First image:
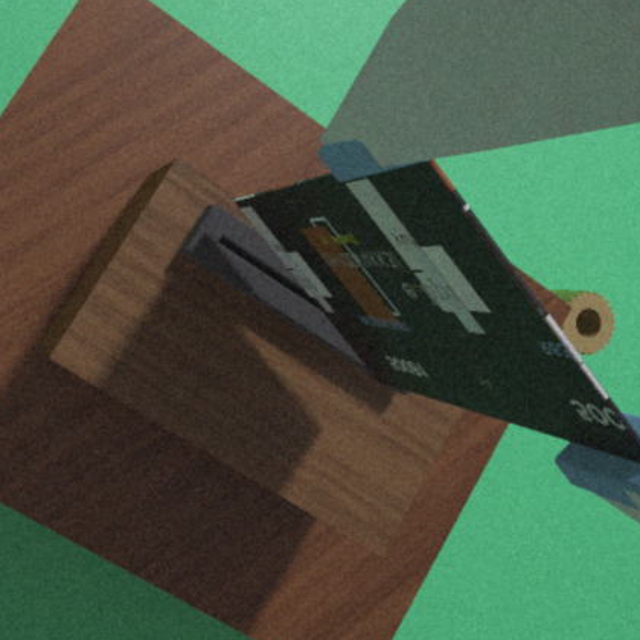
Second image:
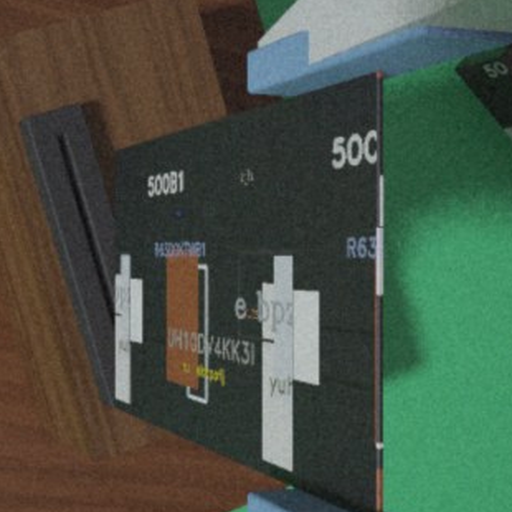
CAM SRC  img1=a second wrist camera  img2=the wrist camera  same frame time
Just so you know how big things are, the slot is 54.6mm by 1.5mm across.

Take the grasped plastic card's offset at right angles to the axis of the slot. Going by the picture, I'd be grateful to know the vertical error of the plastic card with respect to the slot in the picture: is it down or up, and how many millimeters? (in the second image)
Down, 4.7 mm
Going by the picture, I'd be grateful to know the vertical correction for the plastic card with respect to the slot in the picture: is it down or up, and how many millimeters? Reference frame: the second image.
Up, 4.7 mm
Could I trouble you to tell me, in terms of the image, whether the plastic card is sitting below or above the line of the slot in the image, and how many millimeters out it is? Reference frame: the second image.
Below, 4.7 mm
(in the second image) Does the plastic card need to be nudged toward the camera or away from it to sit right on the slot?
Toward it
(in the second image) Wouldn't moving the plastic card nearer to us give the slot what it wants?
Yes
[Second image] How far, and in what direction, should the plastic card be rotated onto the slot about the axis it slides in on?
17 degrees counterclockwise
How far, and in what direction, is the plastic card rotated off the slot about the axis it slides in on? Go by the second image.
17 degrees clockwise
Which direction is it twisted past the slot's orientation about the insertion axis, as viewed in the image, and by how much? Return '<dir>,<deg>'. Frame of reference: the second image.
clockwise,17
